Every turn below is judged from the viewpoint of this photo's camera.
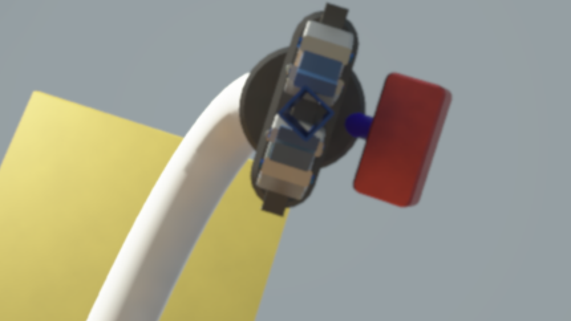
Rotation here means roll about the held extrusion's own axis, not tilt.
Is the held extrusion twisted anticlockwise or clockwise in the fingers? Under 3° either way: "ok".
Clockwise

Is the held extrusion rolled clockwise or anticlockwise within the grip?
Clockwise
